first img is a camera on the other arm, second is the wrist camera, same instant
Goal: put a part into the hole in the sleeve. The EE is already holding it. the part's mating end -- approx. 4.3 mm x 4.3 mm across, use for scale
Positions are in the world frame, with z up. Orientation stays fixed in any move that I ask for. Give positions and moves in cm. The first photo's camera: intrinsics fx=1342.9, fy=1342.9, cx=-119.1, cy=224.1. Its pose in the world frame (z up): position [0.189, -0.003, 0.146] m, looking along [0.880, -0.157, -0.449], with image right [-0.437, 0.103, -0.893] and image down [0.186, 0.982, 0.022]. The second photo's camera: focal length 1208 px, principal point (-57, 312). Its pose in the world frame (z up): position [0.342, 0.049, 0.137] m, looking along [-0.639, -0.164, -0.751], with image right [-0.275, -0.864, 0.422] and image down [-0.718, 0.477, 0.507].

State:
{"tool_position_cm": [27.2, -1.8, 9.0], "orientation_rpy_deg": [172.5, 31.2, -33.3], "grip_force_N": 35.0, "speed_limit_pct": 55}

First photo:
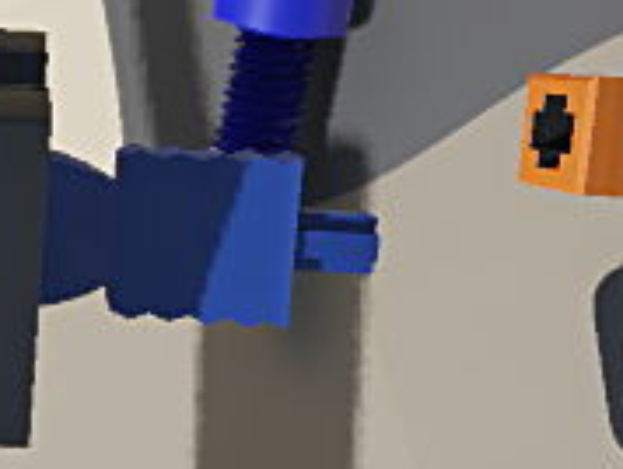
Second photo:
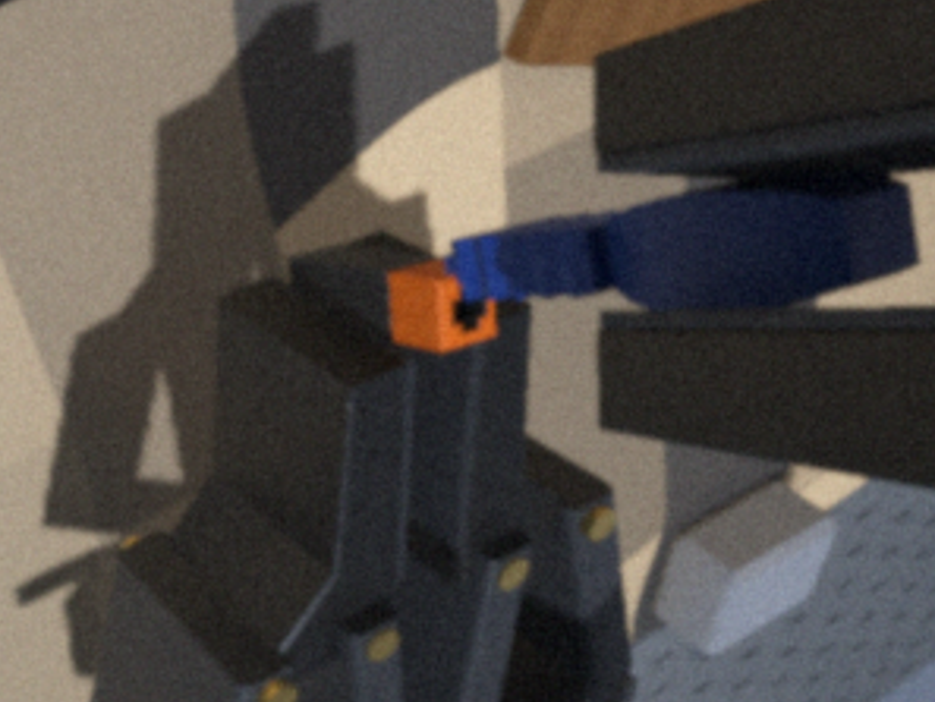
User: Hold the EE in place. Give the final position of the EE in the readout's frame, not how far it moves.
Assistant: [27.2, -1.8, 9.0]
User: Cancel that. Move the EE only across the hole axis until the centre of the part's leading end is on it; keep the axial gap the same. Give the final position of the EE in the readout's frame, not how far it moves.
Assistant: [26.2, -2.4, 9.3]
